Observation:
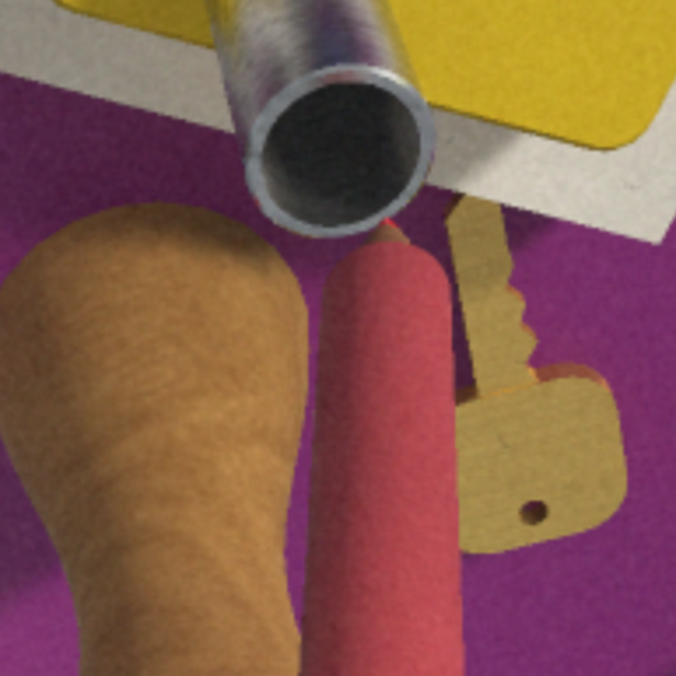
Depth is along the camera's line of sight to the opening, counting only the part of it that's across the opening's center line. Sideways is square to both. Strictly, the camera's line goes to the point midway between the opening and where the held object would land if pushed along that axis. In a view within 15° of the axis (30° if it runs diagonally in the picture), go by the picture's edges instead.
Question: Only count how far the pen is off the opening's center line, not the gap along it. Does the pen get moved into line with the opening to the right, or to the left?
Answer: left

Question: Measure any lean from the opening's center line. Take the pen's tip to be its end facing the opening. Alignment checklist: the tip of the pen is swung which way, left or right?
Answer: right

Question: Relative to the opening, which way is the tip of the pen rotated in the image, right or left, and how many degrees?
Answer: Right, 7 degrees

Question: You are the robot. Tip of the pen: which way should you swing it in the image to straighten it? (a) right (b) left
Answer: b

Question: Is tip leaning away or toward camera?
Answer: away

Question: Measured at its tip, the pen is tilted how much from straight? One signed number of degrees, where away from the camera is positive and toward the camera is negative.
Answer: +7°
